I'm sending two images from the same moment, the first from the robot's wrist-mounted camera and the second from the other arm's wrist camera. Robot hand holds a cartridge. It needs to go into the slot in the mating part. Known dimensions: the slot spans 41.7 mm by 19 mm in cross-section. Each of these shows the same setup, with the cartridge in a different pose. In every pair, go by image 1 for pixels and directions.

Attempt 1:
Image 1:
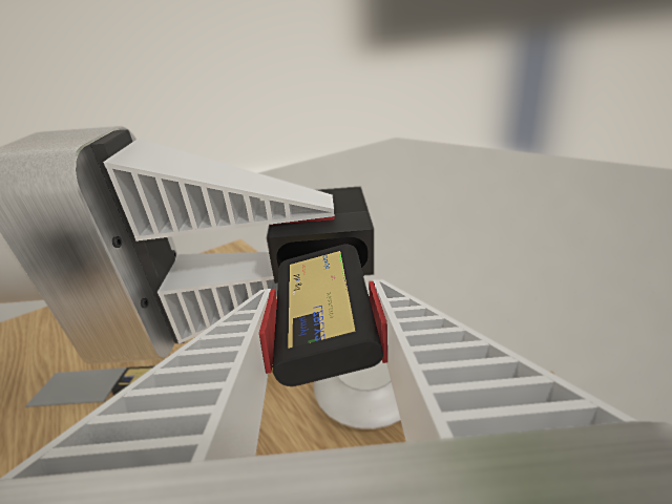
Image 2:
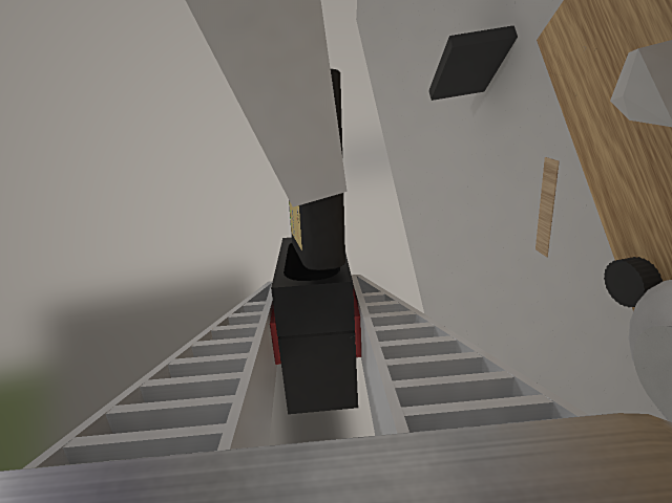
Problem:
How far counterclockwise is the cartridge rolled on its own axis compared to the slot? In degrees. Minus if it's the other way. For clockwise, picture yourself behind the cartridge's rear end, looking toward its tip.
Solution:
11.6
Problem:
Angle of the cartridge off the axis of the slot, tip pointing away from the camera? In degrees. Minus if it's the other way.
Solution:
-1.3
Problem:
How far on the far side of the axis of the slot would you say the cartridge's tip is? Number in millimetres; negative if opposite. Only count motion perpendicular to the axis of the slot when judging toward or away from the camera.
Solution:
1.8
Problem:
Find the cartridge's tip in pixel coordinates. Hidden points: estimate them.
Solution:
(318, 263)
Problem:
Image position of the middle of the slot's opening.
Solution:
(322, 257)
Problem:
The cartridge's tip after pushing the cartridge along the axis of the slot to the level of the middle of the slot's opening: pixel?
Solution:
(318, 260)
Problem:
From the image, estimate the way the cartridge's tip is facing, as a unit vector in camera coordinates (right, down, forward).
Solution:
[-0.09, -0.55, 0.83]
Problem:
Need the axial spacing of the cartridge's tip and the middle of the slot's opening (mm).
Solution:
2.2 mm

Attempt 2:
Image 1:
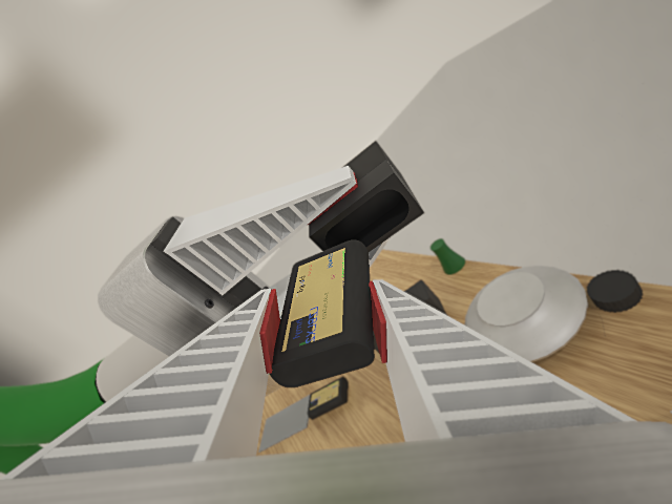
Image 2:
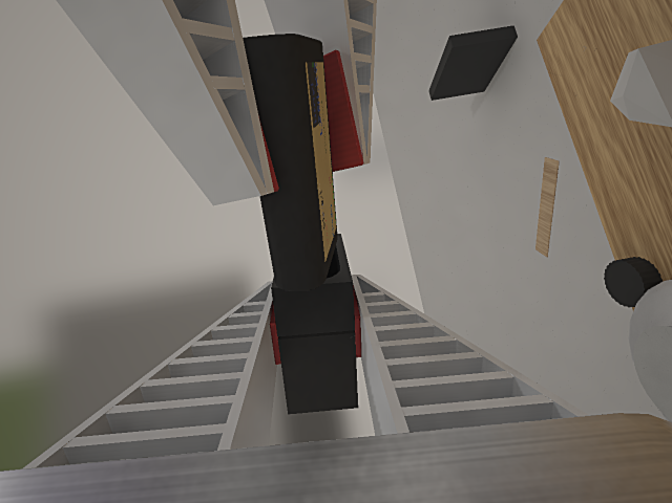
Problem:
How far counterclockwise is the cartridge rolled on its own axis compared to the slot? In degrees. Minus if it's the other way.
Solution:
-11.5
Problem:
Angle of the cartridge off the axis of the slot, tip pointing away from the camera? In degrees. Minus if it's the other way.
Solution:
-1.9
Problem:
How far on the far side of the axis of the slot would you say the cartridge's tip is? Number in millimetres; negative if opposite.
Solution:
11.0
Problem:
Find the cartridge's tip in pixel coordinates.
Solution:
(329, 262)
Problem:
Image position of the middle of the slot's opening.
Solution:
(366, 225)
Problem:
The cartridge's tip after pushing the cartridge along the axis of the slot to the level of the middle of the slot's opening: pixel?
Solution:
(328, 252)
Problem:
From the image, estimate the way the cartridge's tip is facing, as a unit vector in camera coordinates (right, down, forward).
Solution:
[0.04, -0.58, 0.82]
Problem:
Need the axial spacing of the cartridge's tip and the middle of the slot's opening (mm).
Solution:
8.0 mm
